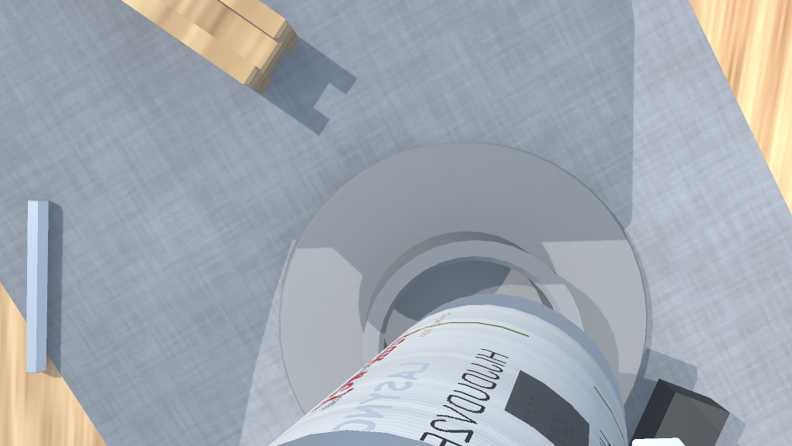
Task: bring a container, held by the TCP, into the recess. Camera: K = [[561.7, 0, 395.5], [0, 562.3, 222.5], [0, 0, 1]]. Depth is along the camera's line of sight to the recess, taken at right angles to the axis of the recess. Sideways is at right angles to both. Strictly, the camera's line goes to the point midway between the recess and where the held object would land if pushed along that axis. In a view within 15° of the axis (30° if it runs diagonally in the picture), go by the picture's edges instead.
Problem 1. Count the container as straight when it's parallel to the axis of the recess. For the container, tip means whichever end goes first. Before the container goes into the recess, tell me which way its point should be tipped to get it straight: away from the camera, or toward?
Toward
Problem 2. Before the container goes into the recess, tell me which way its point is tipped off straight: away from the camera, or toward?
Away
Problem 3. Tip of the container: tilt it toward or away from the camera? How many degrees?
Toward, 9°
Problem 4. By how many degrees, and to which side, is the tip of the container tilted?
18° to the right
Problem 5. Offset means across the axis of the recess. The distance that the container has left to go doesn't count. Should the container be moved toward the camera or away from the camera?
away from the camera
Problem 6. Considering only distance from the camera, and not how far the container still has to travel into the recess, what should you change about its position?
Move it farther from the camera
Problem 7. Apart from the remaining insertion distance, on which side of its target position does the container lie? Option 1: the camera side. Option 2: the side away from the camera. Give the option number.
1
